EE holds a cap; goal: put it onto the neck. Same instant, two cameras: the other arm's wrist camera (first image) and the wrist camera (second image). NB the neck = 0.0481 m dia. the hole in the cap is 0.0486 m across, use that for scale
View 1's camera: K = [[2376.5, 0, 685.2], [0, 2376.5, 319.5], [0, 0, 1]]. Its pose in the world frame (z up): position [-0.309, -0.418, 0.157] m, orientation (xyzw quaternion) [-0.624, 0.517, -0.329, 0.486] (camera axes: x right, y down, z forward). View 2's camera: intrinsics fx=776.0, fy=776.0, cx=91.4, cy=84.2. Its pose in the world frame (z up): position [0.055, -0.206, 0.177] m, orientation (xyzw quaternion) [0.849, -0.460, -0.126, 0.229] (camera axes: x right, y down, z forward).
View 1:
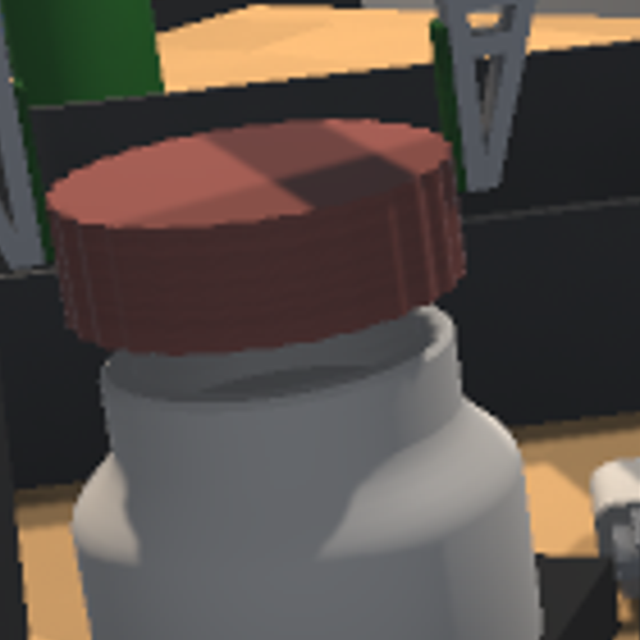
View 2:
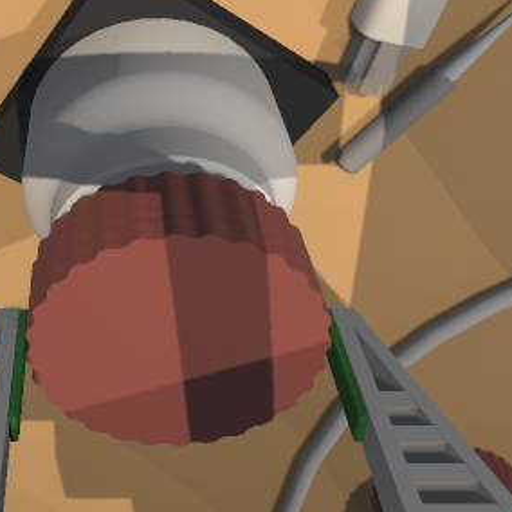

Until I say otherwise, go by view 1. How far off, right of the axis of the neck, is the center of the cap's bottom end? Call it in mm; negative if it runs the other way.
-0.1
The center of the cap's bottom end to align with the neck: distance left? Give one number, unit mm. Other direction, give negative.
-0.1
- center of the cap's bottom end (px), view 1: (268, 288)
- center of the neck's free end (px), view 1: (277, 342)
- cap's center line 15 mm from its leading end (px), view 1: (252, 181)
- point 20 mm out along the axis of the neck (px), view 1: (255, 202)
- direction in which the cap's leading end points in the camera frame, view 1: [0.09, 0.95, 0.31]
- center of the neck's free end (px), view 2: (166, 255)
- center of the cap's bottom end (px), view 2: (169, 282)
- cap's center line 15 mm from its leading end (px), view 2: (176, 343)
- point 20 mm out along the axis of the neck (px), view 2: (175, 331)
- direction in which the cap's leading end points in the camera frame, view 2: [0.00, -0.51, 0.86]
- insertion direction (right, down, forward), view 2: [0.00, -0.50, 0.86]
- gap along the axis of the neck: 7.8 mm
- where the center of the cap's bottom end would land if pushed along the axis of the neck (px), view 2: (166, 254)
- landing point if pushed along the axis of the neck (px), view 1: (276, 342)
